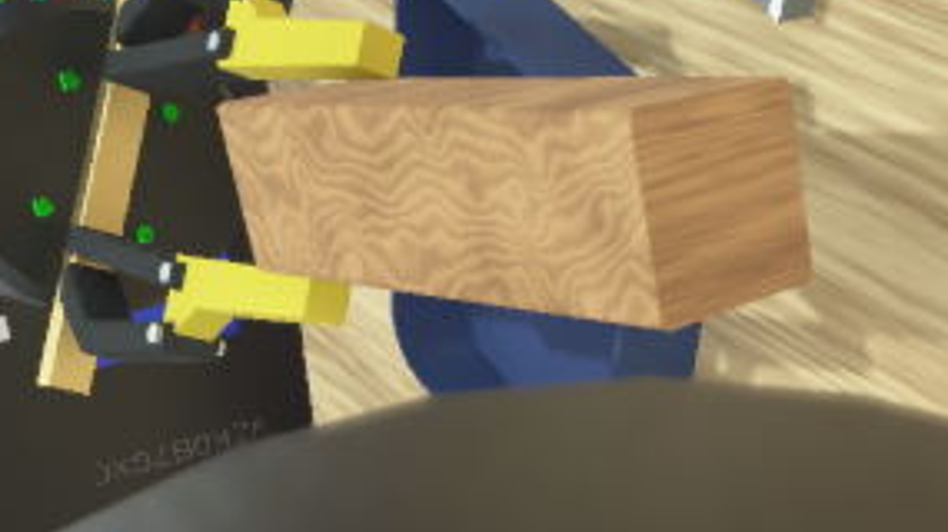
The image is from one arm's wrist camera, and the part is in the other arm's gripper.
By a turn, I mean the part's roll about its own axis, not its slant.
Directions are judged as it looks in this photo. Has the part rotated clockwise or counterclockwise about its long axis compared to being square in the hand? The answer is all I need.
counterclockwise
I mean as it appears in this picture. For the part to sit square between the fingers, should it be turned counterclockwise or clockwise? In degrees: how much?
clockwise, 27°
